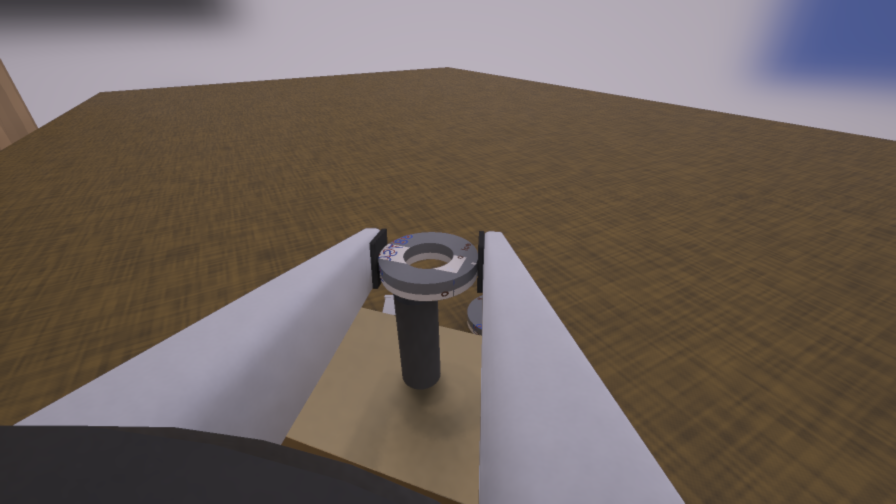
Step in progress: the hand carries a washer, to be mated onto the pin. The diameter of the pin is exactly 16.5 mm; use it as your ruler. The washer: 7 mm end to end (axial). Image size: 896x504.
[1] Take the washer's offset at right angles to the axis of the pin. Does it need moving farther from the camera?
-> Yes.
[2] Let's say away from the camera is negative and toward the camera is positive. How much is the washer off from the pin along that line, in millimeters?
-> +2.0 mm
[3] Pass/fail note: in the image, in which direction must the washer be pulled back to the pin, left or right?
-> Left
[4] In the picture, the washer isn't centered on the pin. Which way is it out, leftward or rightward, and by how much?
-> Rightward, 5.5 mm
